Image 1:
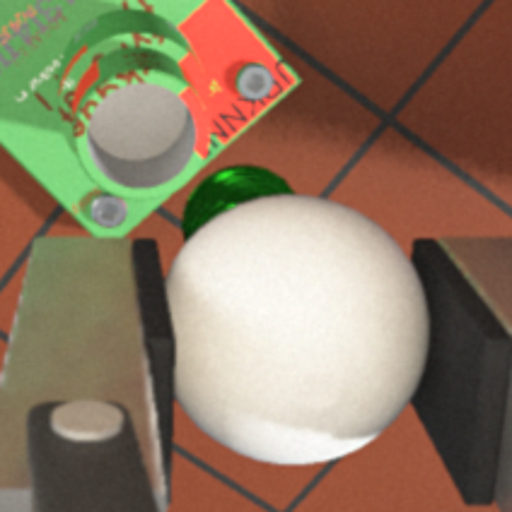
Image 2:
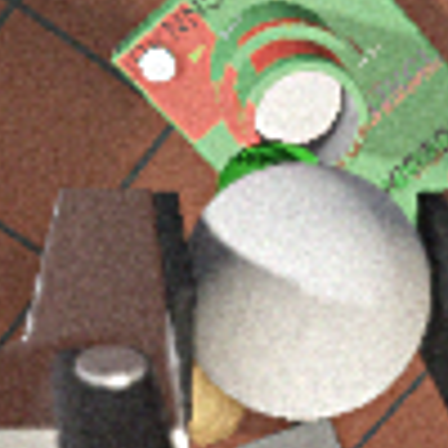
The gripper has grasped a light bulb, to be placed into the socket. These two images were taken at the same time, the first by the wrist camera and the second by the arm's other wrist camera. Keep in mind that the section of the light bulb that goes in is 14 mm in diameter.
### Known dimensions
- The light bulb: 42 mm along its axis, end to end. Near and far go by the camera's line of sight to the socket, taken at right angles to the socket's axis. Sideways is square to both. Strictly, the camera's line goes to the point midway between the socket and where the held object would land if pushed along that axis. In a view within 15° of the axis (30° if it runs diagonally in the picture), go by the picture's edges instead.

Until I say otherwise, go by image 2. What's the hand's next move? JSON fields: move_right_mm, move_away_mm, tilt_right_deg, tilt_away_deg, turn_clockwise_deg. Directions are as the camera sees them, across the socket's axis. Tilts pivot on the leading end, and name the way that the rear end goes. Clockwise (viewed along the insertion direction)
{"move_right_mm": 7.9, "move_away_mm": 4.7, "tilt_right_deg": 1, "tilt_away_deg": 1, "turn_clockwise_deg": 0}
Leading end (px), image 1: (239, 219)
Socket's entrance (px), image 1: (141, 136)
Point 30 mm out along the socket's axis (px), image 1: (158, 207)
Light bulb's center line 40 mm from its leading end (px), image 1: (313, 379)
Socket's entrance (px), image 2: (306, 122)
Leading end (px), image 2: (272, 192)
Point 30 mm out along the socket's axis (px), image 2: (344, 193)
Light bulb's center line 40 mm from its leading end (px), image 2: (317, 335)
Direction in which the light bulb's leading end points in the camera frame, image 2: [0.03, -0.35, 0.94]
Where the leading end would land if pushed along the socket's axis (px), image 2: (244, 117)
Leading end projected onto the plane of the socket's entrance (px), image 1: (208, 142)

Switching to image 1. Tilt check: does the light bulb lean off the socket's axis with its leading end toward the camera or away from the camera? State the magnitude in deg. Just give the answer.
Toward, 1°
